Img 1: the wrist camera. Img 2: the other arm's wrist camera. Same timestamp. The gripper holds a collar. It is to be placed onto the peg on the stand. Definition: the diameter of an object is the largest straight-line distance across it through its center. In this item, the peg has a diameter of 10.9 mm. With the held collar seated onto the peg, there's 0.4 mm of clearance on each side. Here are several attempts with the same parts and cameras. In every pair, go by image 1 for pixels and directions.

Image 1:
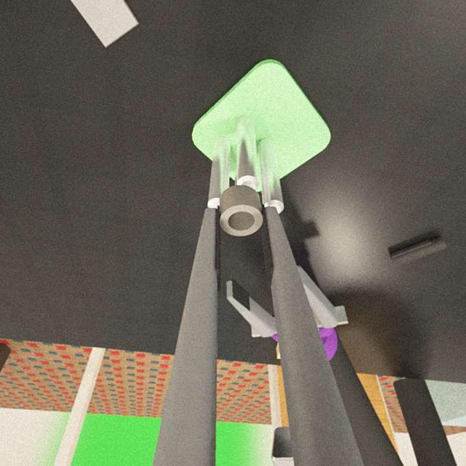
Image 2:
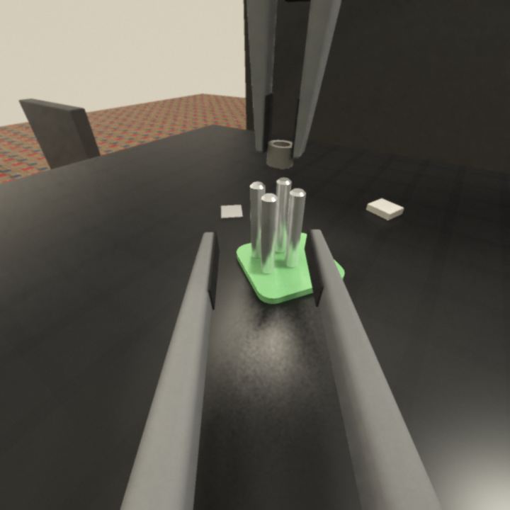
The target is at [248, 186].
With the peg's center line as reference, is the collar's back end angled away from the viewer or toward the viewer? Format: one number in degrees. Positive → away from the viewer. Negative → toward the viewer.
-0.8
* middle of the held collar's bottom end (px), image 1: [239, 200]
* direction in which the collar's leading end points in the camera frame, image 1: [-0.04, -0.73, 0.69]
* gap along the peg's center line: 10.6 mm

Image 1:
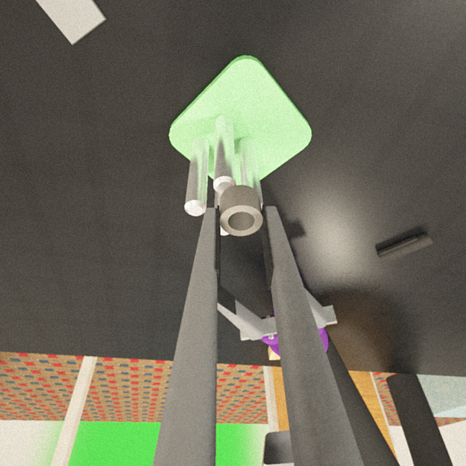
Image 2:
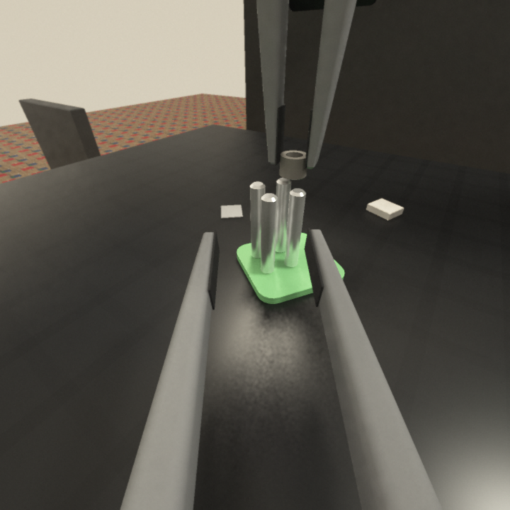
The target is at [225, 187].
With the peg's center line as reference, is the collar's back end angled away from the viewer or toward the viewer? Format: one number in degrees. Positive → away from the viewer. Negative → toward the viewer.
-0.1
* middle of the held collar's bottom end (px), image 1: [239, 200]
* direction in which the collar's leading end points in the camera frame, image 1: [-0.03, -0.74, 0.68]
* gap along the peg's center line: 5.5 mm

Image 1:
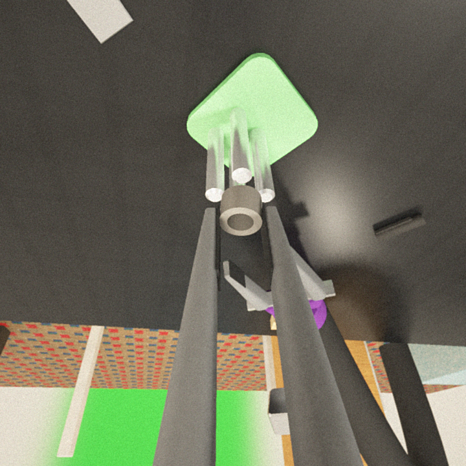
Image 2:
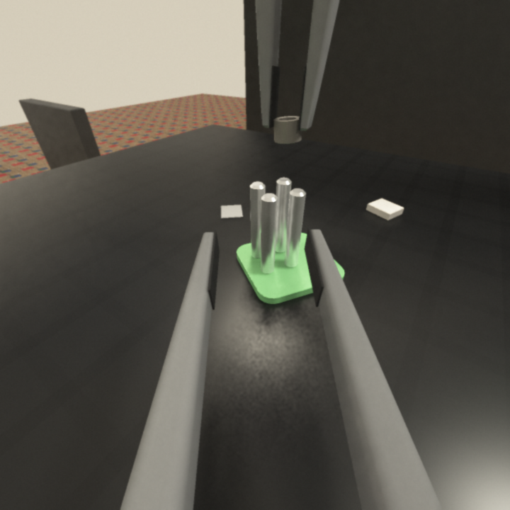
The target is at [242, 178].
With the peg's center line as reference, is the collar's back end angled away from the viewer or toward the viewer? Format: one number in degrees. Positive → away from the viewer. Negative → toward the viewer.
-0.7
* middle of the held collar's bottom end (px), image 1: [241, 199]
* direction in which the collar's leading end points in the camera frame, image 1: [0.06, -0.79, 0.62]
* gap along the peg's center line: 24.8 mm

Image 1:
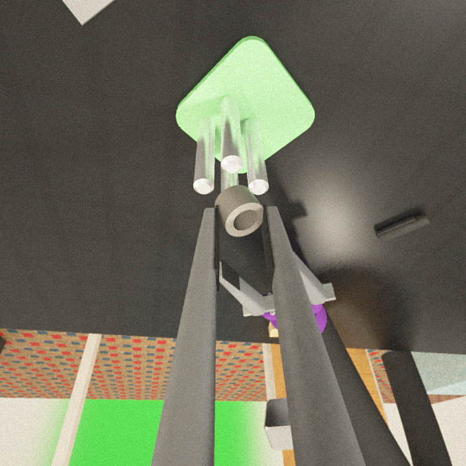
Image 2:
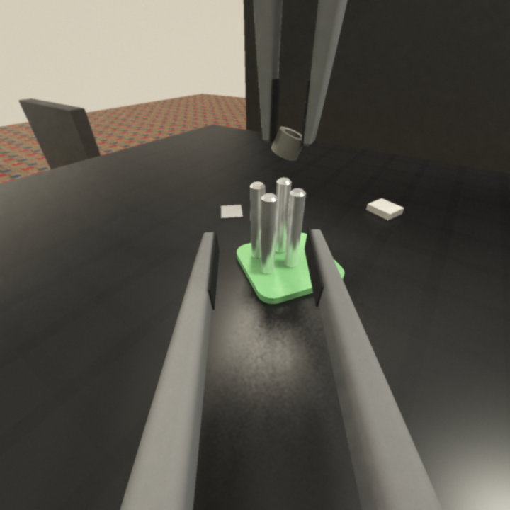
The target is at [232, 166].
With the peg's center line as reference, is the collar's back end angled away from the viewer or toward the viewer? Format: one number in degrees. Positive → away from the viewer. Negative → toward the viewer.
-4.7
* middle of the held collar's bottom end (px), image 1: [233, 201]
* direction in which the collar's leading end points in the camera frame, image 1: [-0.39, -0.65, 0.65]
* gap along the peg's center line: 19.8 mm

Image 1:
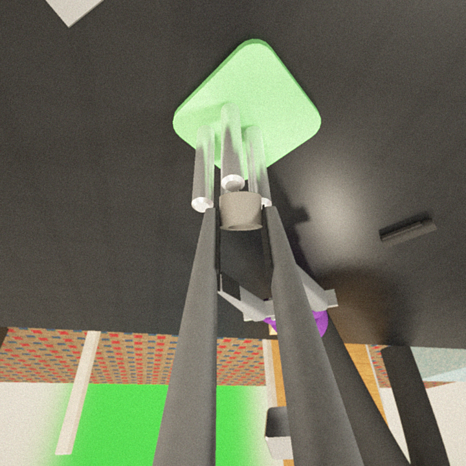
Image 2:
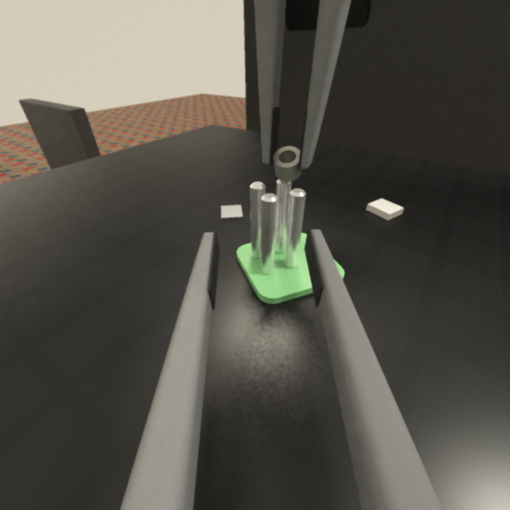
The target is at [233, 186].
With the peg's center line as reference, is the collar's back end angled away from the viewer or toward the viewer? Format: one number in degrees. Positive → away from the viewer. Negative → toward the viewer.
+28.4
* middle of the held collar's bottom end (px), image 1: [240, 196]
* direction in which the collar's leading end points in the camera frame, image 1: [-0.02, -0.99, 0.14]
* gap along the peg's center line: 6.6 mm

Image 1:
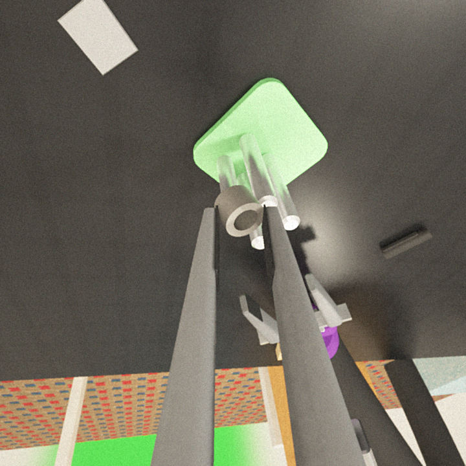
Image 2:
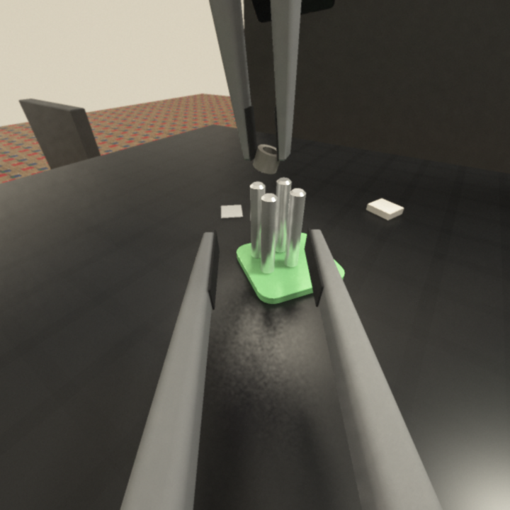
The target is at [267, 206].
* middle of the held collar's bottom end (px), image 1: [232, 201]
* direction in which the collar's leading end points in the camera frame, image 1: [-0.41, -0.66, 0.63]
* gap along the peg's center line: 3.6 mm
